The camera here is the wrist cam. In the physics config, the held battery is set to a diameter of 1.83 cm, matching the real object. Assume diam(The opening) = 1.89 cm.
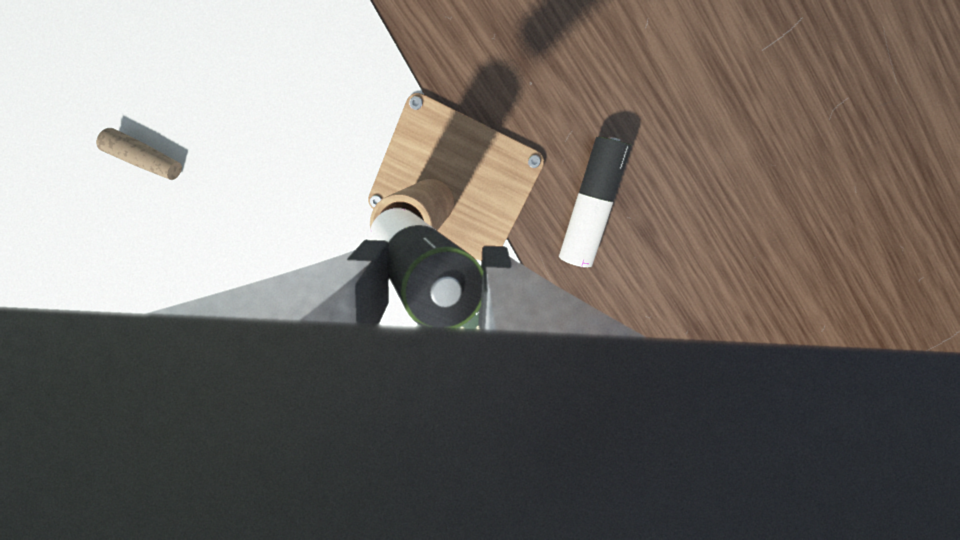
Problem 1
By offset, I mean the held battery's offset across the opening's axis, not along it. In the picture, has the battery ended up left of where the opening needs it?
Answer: No

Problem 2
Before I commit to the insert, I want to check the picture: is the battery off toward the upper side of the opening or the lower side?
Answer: It's off toward the upper side in the picture.

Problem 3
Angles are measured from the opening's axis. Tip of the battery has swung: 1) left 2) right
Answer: 1

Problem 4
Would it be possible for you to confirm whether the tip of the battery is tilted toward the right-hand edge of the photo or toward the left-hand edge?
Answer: It is tilted toward the left-hand edge.
